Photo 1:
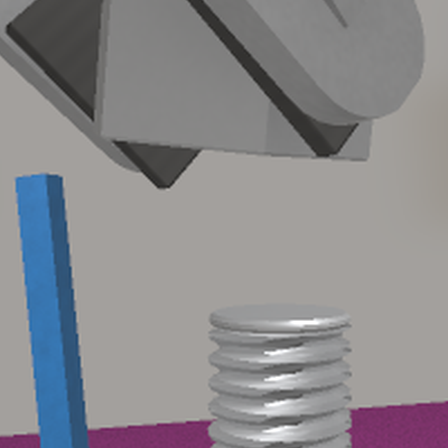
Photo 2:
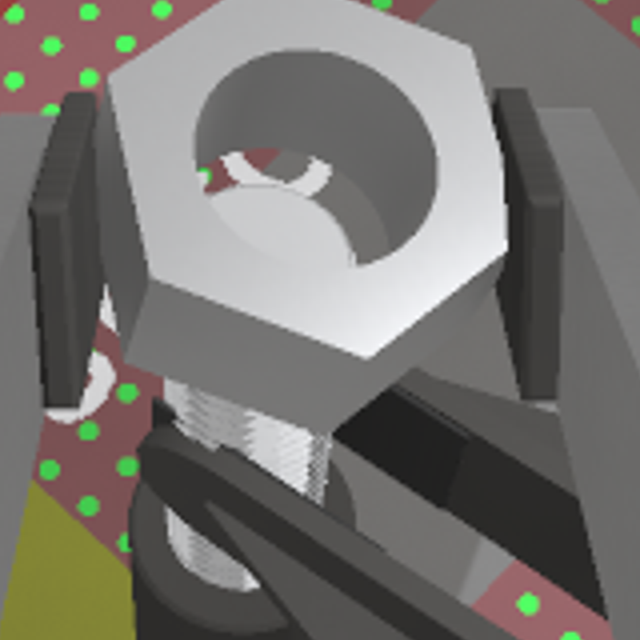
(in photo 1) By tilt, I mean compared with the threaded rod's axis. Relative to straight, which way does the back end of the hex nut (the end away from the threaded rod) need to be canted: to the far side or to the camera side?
Far side
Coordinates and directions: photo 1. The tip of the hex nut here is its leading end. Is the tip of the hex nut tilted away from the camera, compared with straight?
Yes
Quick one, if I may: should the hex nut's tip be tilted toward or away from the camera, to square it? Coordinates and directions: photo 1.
Toward
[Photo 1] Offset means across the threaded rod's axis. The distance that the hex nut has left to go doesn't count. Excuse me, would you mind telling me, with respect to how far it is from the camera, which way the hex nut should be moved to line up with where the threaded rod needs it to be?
Farther from the camera
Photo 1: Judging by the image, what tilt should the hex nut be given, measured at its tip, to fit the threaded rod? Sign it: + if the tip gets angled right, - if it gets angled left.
5°
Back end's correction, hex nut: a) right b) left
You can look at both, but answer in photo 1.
b
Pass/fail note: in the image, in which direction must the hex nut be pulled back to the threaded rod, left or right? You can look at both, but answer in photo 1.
Right
